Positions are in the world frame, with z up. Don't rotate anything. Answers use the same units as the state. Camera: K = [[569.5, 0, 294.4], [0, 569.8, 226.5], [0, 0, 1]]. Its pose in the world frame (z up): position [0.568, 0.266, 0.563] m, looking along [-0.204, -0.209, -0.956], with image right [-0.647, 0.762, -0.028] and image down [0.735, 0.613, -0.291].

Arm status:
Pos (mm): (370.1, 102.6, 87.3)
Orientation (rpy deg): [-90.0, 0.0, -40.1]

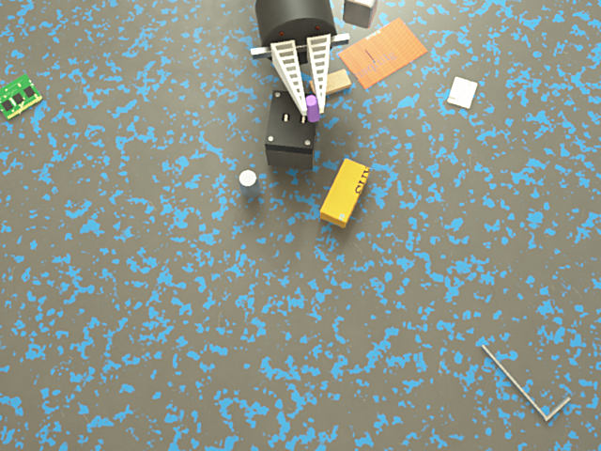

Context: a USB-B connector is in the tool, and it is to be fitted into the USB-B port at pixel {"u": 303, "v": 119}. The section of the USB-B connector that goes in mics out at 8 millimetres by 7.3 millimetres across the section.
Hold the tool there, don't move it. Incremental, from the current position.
(0.0, 0.0, 0.0)
